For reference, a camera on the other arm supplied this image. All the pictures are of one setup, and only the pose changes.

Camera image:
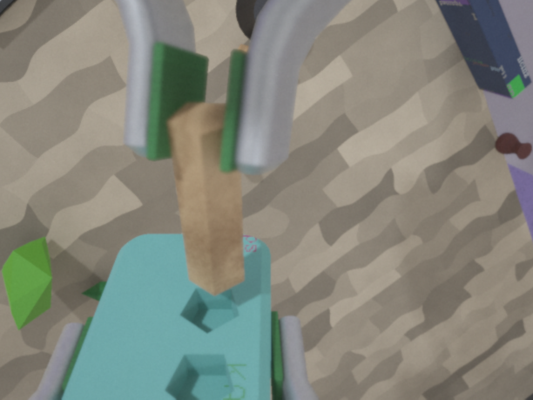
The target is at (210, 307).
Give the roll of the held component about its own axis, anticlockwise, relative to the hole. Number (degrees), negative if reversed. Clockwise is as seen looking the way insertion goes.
-0.3
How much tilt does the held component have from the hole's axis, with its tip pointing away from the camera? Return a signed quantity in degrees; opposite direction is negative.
0.0
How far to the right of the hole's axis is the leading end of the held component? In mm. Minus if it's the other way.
2.2
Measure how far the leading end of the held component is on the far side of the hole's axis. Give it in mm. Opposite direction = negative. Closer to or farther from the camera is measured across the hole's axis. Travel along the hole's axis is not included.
1.8
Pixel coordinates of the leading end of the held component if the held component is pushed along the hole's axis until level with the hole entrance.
(219, 299)

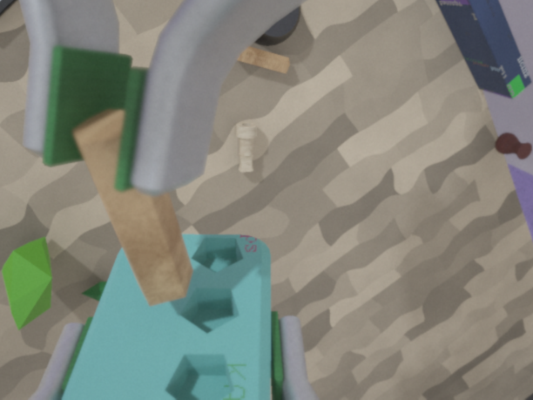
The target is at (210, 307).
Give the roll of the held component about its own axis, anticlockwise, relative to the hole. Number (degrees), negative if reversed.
-22.2
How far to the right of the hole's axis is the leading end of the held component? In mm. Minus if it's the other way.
-8.7
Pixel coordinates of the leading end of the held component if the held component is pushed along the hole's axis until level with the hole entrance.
(171, 310)

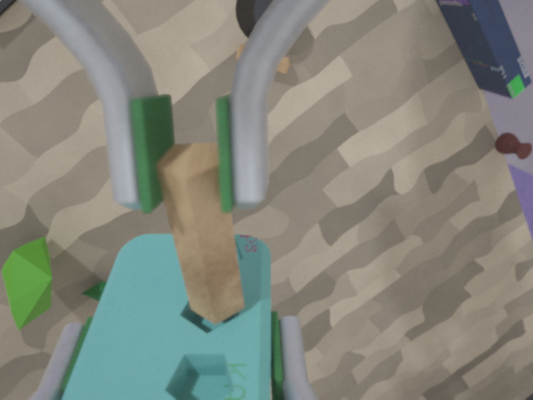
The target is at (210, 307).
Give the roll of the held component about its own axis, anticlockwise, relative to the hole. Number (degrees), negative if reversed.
-0.3
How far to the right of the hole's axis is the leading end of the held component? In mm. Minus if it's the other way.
1.9
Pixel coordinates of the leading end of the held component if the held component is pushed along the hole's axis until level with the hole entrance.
(219, 306)

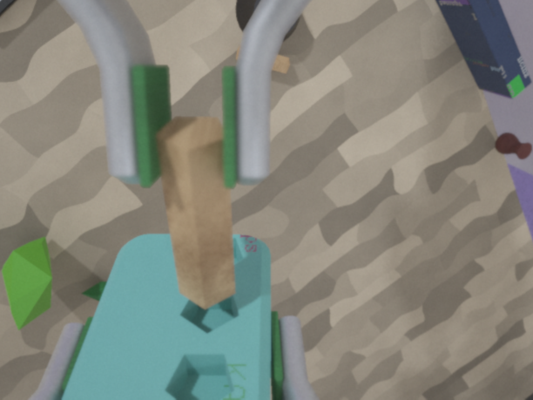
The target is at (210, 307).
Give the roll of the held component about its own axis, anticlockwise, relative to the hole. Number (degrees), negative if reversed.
0.0
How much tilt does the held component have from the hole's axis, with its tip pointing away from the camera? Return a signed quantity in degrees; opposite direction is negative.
0.0
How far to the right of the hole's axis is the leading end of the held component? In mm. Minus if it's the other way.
0.0
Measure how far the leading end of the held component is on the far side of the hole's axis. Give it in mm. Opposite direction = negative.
0.0
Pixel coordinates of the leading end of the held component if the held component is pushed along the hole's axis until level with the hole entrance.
(210, 307)

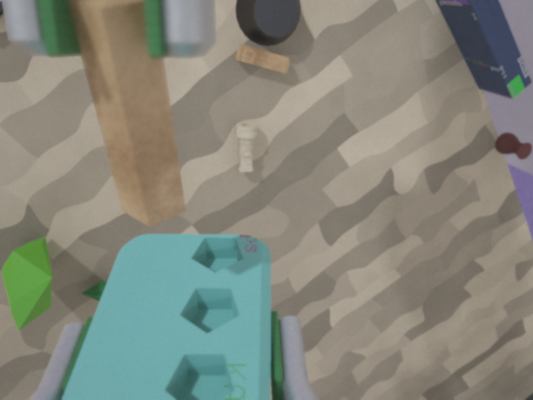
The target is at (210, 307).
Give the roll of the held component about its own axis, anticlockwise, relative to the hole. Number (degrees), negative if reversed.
0.0
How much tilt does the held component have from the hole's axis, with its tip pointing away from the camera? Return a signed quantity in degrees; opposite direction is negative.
2.5
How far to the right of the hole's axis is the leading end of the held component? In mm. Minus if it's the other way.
-8.1
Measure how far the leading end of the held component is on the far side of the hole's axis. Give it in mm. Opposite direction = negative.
3.6
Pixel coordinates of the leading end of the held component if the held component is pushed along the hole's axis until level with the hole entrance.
(173, 301)

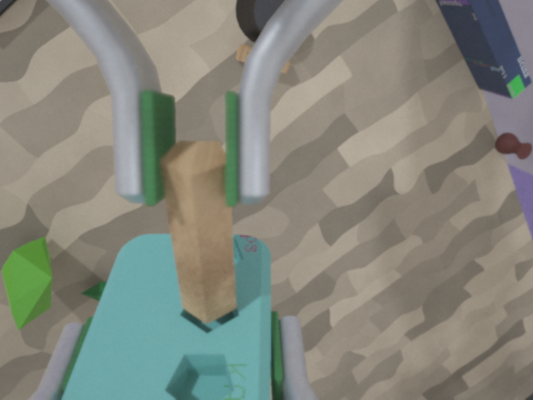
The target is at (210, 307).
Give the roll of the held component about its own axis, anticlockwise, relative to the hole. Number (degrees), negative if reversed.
0.0
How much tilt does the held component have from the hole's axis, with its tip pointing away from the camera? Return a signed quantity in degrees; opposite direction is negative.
0.0
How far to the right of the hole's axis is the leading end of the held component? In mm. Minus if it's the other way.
0.1
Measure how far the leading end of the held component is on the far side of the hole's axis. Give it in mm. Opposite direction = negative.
0.1
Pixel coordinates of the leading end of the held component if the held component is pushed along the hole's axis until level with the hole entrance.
(211, 307)

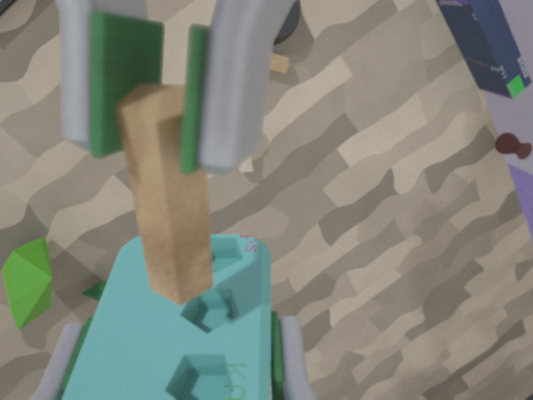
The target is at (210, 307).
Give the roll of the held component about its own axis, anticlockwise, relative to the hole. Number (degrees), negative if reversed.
4.1
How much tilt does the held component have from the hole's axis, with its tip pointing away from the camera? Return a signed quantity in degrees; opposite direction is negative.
1.9
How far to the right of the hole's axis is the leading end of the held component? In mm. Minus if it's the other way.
-4.9
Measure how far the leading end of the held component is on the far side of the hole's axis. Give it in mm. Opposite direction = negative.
-5.5
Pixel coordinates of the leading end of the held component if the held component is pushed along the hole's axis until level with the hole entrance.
(190, 331)

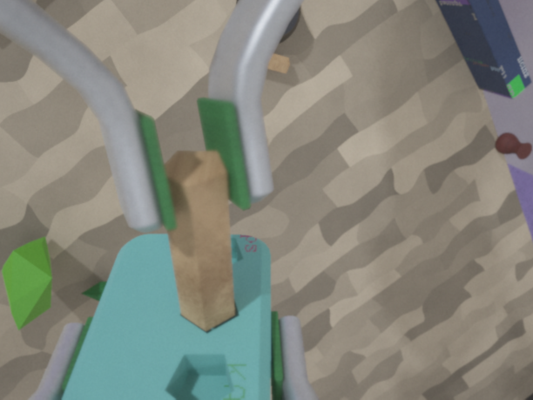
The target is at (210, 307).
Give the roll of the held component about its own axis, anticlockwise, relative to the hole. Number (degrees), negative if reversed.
0.0
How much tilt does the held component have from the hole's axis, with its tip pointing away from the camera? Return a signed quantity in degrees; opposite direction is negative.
-0.2
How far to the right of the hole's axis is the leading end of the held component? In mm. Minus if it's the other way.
-0.4
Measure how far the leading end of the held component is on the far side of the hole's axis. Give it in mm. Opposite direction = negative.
-0.2
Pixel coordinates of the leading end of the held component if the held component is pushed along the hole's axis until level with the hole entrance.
(209, 308)
